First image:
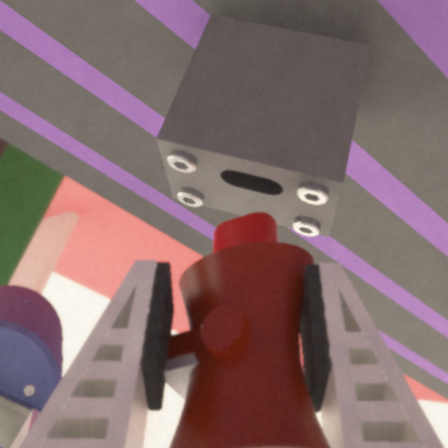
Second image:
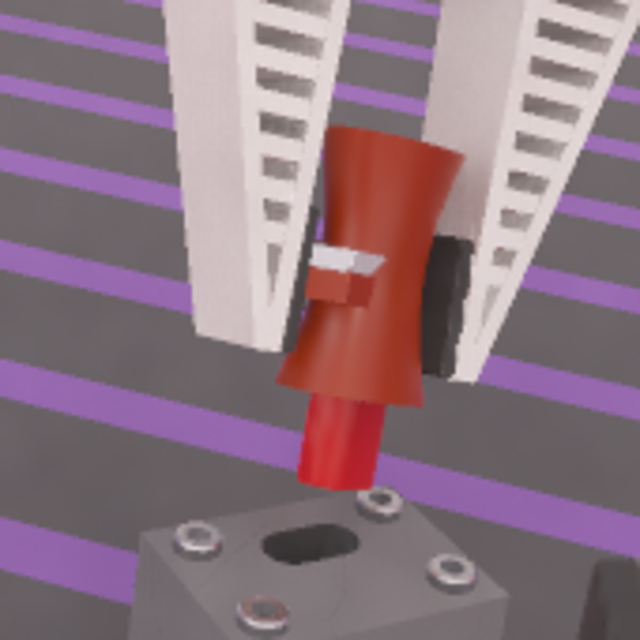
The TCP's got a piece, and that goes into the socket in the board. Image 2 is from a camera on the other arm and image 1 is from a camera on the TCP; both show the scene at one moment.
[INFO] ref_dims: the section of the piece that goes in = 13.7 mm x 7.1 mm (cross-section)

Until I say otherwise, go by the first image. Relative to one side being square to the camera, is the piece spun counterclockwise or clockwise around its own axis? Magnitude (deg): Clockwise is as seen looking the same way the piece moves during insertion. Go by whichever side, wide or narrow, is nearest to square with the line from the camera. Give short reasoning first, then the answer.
Across its leading end, its midline runs from (217, 235) to (273, 218)
Square to the camera, that would run from (214, 227) to (276, 227)
So it's rolled about 25° counterclockwise
Answer: 25° counterclockwise
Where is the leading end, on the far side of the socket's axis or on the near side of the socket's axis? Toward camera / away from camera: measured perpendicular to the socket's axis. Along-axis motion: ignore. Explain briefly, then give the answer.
The first image: leading end at (245, 227), socket at (251, 182)
The second image: leading end at (334, 484), socket at (310, 543)
Let g be the gap along the axis, d the offset away from the first image's camera, and s the offset to the right in the first image
s ≈ 1.5 mm
In the first image it looks 9.2 mm out along the axis: 0.9 g + 0.44 d = 9.2
In the second image it looks 7.9 mm out along the axis: 0.85 g - 0.47 d + 0.25 s = 7.9
Solving: g = 9.6 mm, d = 1.3 mm
Answer: Far side
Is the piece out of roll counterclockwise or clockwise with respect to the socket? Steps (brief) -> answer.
Across its leading end, its midline runs from (217, 235) to (273, 218)
Matched to the socket, that would run from (214, 226) to (275, 227)
So it's rolled about 26° counterclockwise
Answer: Counterclockwise
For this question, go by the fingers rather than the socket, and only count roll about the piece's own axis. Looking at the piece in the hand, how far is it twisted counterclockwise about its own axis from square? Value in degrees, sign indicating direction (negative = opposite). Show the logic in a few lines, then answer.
Across its leading end, its midline runs from (217, 235) to (273, 218)
Square in the fingers, that would run from (214, 226) to (275, 227)
So it's rolled about 26° counterclockwise
Answer: +26
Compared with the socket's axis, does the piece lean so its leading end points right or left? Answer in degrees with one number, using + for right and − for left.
-12
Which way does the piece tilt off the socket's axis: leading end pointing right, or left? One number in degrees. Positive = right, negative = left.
-12
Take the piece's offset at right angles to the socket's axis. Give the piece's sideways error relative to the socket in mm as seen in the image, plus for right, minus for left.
+1.5 mm
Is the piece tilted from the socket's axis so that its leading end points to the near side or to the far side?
Far side
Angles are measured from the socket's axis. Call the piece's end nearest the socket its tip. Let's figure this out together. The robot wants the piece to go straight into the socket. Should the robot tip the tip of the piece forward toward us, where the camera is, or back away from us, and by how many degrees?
Forward toward us, 21 degrees.
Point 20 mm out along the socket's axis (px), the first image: (224, 270)
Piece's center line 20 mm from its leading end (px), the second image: (360, 333)
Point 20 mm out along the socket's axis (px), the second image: (330, 410)
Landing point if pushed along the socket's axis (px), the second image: (324, 548)
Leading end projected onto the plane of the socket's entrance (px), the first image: (257, 187)
